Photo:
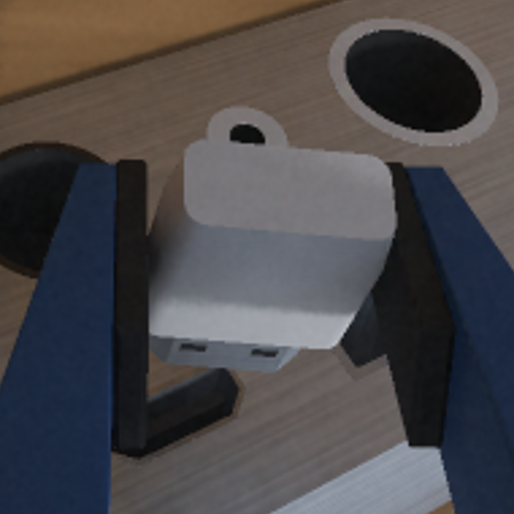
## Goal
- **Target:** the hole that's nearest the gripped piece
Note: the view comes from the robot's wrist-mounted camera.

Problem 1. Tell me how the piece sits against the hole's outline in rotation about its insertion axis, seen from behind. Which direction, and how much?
Clockwise, 30 degrees
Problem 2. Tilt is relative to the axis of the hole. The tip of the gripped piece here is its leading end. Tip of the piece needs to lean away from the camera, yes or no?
No
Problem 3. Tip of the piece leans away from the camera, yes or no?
Yes
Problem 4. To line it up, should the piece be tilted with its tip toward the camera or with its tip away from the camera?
Tilt it 13° with its tip toward the camera.
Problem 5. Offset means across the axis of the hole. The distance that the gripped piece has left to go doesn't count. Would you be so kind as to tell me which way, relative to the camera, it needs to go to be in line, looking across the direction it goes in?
Toward the camera
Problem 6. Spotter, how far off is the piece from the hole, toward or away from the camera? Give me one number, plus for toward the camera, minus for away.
-2.1 mm
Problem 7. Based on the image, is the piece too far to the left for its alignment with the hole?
No
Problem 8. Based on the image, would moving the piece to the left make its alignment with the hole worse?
No
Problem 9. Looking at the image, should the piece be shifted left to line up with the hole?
Yes
